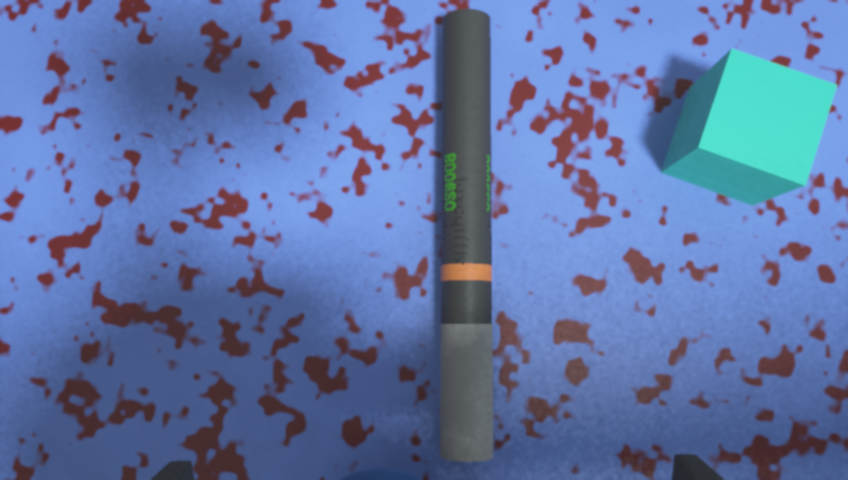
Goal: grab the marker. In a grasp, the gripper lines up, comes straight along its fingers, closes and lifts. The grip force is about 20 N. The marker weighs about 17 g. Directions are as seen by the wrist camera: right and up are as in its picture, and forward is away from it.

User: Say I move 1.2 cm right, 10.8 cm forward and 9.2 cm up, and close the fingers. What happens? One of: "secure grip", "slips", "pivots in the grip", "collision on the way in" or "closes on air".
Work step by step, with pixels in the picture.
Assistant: Open fingertips: [344, 78] and [586, 73]
Their height above the table: 0.8 cm
Way in: clear.
The fingers overlap it by 1.0 cm from their tips.
Width at the pads: 1.5 cm
Once gripped, the pads press on it head-on.
Weight: about 17 g
Center of mass: [466, 230]
The pads can hold that.
Answer: secure grip
